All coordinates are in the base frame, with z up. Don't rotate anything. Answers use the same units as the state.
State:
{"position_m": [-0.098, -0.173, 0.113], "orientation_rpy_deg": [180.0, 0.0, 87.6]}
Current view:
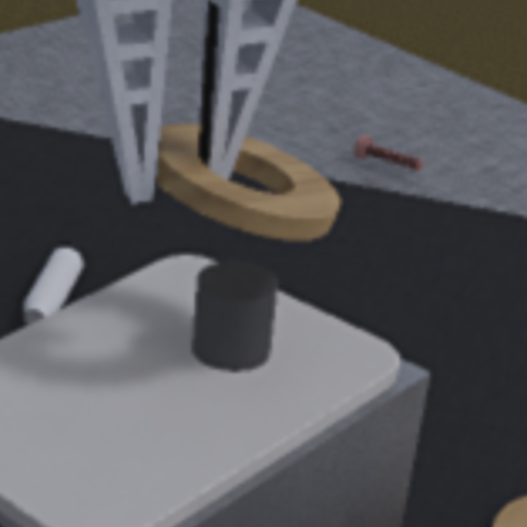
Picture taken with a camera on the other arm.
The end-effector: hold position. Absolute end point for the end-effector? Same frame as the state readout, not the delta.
[-0.098, -0.173, 0.113]
